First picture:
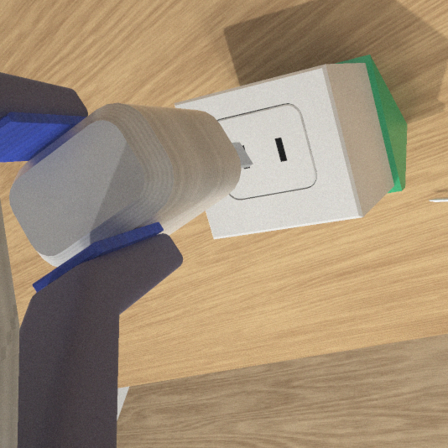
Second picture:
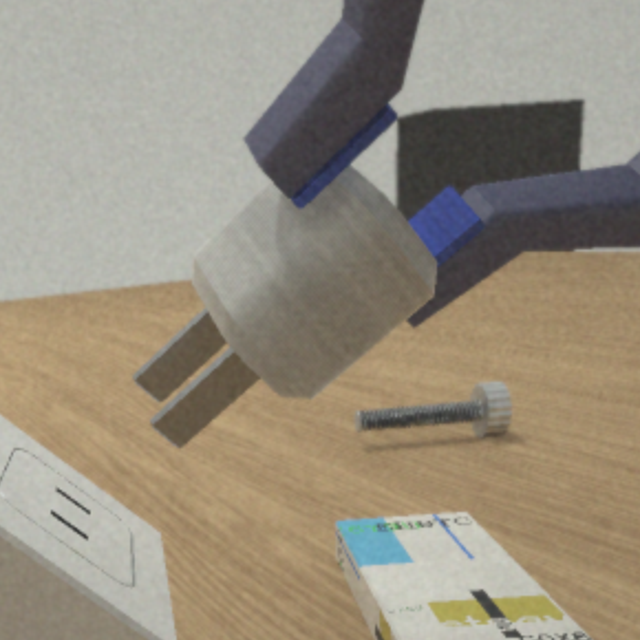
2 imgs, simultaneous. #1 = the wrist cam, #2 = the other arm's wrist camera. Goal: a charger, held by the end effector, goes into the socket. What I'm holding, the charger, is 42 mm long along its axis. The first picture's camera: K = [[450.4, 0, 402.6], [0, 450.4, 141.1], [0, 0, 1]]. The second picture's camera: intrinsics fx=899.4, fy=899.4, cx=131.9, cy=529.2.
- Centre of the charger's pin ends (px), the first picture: (224, 168)
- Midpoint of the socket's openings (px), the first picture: (262, 153)
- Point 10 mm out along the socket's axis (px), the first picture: (242, 160)
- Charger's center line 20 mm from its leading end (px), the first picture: (171, 175)
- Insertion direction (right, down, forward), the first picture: [0.25, -0.18, 0.95]
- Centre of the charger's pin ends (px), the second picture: (154, 412)
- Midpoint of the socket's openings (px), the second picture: (71, 512)
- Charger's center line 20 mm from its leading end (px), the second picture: (255, 320)
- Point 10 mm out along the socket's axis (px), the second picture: (109, 464)
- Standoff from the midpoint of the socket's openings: 2.09 cm
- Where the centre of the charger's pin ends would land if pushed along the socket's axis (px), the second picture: (71, 517)
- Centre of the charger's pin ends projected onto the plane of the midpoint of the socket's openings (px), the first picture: (269, 151)
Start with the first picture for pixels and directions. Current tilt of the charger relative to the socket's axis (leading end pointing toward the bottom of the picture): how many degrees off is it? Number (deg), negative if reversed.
7
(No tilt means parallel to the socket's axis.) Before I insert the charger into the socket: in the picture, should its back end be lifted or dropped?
Dropped
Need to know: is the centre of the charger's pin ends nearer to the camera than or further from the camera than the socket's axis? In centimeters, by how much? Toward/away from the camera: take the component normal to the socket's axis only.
0.26 cm nearer
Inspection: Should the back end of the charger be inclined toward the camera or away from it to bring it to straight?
The back end should be inclined 8° away from the camera.
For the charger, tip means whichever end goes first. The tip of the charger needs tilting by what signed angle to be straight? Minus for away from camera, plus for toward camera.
+8°
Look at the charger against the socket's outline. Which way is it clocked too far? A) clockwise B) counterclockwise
B
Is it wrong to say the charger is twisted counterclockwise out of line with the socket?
No
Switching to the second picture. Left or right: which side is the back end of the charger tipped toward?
Right
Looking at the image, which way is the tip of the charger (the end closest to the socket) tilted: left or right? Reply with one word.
left
